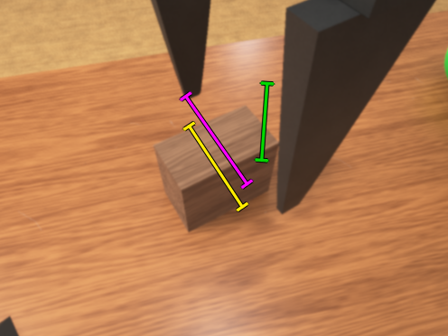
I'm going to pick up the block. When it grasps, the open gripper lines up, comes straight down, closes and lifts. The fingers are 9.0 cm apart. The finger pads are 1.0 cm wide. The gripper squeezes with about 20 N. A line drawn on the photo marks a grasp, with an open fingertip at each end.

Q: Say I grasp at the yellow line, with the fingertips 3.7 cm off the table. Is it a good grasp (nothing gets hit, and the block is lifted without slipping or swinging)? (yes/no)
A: yes
